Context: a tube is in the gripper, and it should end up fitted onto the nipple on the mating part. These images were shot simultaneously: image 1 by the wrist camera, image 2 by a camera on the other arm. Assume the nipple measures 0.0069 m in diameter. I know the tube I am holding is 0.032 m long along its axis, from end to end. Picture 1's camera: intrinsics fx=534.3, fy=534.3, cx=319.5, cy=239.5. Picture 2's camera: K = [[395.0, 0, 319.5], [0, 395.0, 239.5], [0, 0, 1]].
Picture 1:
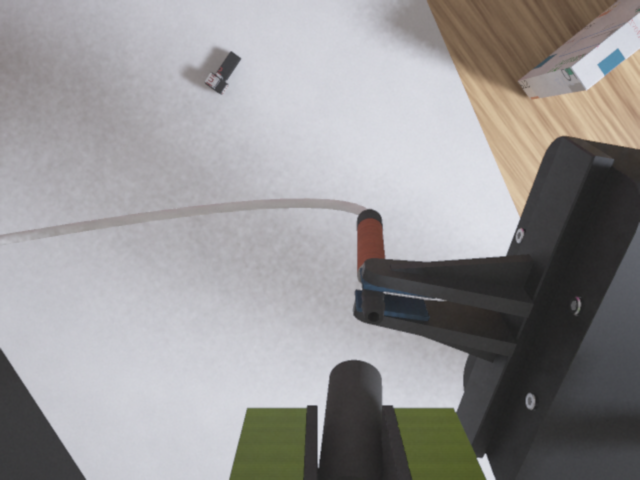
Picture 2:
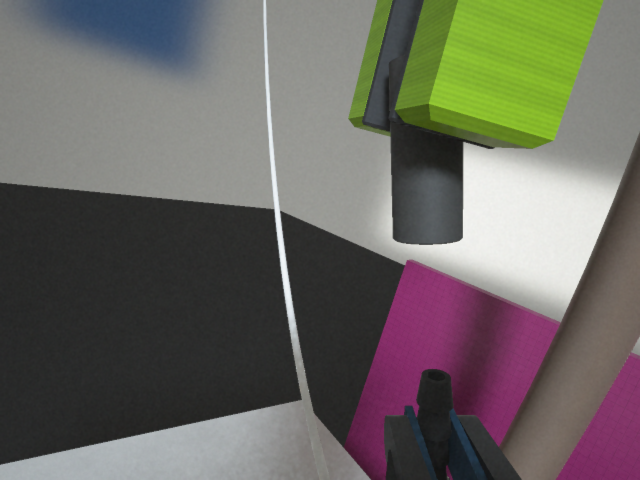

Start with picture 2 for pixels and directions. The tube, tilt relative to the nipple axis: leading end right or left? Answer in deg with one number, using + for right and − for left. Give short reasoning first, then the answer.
Leading end at [427, 239]
10 mm back along its center line: [426, 186]
If it were straight, that would be at [429, 186]
The difference has a component of 3.2 px left
At about 5.58 px/mm, that's 3.2 / 5.58 = 0.6 mm
Its back end leans asin(0.6 / 10) = 3° that way, so its leading end points right
=> 3
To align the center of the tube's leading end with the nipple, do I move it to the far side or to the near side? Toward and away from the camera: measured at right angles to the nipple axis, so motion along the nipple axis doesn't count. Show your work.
Picture 2: leading end at [427, 239], nipple at [436, 375]
Picture 1: leading end at [355, 379], nipple at [373, 317]
Let g be the gap along the axis, d the offset away from picture 2's camera, and s the offset to the right in picture 2
s ≈ -3.0 mm
In picture 2 it looks 24.4 mm out along the axis: 0.88 g + 0.48 d + 0.01 s = 24.4
In picture 1 it looks -5.1 mm across the axis (right is positive): -0.86 d + 0.52 s = -5.1
Solving: g = 25.5 mm, d = 4.1 mm
=> Near side
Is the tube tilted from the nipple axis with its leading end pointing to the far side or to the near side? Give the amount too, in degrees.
Near side, 1°
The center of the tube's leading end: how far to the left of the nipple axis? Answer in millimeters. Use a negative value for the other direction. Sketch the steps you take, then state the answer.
Leading end at [427, 239], nipple at [436, 375]
Gap along the axis ≈ 25.6 mm
Pushed straight on, it lands at [420, 363]
Its miss has a component of 16.2 px left
Scale that way ≈ 5.33 px/mm
Offset = 16.2 / 5.33 = 3.0 mm
=> 3.0
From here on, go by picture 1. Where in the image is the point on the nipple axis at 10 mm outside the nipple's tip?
[374, 338]
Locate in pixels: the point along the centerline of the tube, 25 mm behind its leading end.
[350, 467]
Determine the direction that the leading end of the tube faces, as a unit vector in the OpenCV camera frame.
[0.10, -0.48, 0.87]
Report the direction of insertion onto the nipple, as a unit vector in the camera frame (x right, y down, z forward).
[0.06, -0.44, 0.90]
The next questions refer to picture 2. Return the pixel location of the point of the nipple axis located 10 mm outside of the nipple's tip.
[439, 326]
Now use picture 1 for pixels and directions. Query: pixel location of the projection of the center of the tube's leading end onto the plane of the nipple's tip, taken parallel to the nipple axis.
[355, 318]
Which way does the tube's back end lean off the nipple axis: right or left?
Left
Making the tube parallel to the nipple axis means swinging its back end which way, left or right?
Right
